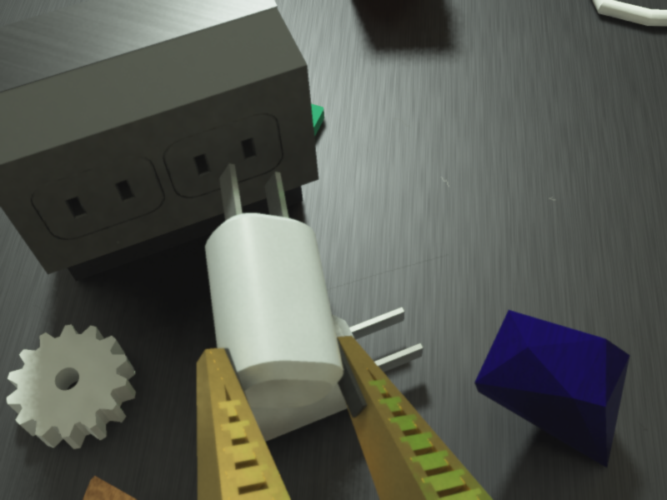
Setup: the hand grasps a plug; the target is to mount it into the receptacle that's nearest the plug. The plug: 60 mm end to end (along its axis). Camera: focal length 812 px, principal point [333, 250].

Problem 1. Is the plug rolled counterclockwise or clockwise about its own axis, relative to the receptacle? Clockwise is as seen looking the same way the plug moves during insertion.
clockwise
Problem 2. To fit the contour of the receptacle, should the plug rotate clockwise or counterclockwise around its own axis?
counterclockwise
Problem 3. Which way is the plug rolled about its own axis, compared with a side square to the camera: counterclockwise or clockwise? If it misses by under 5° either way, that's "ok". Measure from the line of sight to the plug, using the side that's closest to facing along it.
clockwise
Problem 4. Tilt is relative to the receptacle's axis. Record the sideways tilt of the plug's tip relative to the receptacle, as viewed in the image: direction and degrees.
Right, 11°
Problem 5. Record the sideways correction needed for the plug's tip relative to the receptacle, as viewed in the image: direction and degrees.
Left, 11°
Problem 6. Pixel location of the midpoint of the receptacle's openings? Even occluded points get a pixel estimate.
[225, 157]
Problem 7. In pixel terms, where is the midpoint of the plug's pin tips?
[249, 174]
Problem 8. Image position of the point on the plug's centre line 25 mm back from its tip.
[263, 257]
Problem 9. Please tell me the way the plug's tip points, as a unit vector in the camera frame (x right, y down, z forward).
[-0.18, -0.84, 0.50]
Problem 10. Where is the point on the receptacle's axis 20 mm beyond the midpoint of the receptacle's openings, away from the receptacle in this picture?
[250, 216]
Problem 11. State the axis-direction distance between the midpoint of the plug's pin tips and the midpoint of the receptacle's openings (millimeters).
7.7
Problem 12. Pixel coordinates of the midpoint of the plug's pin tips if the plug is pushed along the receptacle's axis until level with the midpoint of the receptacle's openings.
[240, 152]
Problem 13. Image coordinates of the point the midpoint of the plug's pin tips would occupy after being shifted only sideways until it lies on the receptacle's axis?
[234, 179]
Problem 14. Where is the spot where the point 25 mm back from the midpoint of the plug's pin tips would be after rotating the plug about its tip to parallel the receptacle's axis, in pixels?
[283, 251]
